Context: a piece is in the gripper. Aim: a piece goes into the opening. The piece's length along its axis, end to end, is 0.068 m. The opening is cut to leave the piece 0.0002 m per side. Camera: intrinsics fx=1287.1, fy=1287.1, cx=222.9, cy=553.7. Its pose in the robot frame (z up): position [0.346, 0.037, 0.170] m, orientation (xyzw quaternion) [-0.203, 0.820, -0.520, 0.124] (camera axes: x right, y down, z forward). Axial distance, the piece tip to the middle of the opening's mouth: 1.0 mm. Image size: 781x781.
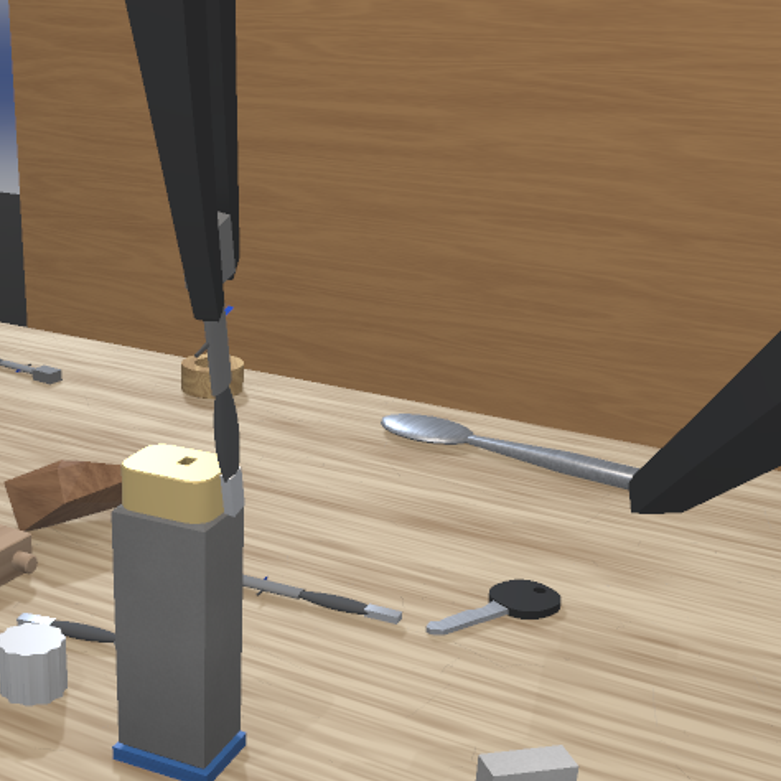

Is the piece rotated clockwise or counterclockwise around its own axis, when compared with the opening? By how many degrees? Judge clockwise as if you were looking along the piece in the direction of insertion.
Can't tell exactly from this view: somewhere between 28 degrees clockwise and 10 degrees counterclockwise. A closer look or another angle would help.
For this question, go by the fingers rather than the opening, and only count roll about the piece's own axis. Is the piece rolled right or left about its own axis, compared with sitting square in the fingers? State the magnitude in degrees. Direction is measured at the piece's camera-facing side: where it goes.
Unclear from this view: probably between 30 degrees left and 8 degrees right. I'd look again from closer, or from another side.
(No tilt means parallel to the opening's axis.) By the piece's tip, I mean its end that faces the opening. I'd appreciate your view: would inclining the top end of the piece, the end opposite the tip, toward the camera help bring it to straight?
No
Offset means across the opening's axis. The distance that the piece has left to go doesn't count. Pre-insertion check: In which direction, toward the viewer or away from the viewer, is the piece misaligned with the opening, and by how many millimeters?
Toward the viewer, 30.2 mm
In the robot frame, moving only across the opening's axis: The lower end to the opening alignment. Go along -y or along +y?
-y
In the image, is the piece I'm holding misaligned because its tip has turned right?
Yes
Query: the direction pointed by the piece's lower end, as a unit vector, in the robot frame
[0.09, -0.36, -0.93]
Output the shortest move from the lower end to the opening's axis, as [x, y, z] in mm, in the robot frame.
[23.4, -21.7, 0.0]
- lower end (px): (234, 509)
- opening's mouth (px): (187, 461)
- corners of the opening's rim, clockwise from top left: (176, 463), (186, 456), (197, 458), (187, 465)
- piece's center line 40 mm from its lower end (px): (218, 355)
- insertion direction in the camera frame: [-0.01, 0.90, 0.43]
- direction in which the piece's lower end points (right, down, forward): [0.08, 0.69, 0.72]
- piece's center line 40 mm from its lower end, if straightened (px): (237, 321)
